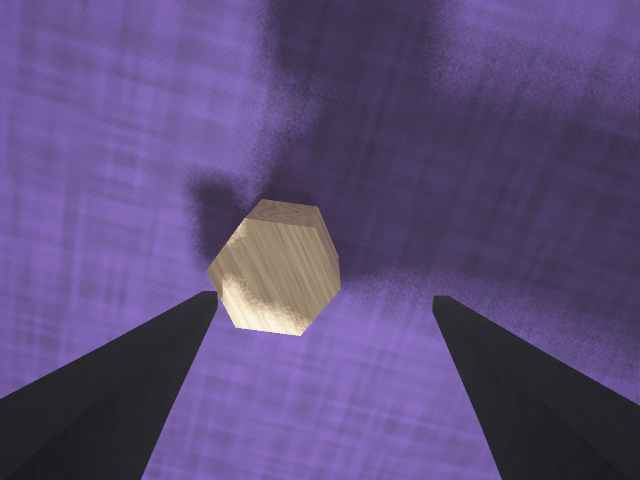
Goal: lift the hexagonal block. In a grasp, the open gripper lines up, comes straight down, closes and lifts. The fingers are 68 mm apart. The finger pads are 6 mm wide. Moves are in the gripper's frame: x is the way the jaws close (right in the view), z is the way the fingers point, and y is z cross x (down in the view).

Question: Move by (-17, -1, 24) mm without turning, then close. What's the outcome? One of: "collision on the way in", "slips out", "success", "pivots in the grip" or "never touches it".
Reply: success

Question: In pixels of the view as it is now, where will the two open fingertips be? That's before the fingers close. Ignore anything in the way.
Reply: (190, 266) and (370, 269)

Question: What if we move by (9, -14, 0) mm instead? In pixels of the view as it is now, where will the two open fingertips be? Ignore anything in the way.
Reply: (244, 258) and (467, 261)

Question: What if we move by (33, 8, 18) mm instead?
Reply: (320, 299) and (507, 303)

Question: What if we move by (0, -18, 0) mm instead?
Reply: (214, 242) and (439, 246)

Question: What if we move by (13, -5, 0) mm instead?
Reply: (256, 283) and (475, 287)

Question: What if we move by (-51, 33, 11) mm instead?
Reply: (94, 364) and (276, 368)

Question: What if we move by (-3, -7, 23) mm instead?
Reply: (225, 255) and (410, 258)

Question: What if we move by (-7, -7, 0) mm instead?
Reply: (194, 278) and (413, 282)

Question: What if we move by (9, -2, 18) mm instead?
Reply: (257, 273) and (446, 277)
